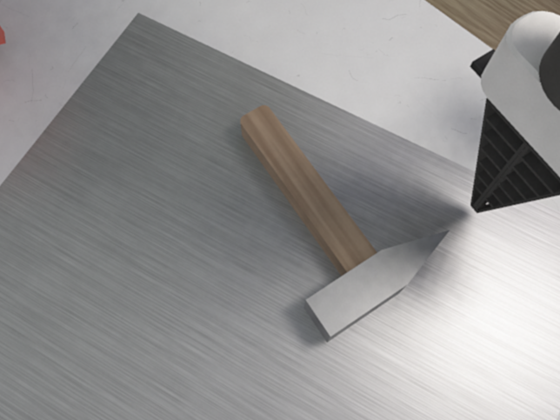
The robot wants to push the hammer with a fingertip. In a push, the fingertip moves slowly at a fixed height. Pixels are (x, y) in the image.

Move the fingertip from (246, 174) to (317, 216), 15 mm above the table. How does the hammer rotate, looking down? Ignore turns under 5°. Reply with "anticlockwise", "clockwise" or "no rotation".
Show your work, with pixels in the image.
In the image, it goes mostly right.
The center of mass is at (364, 277).
The push's line passes above the center of mass.
Pushing right, above the center of mass, turns it clockwise.
Answer: clockwise
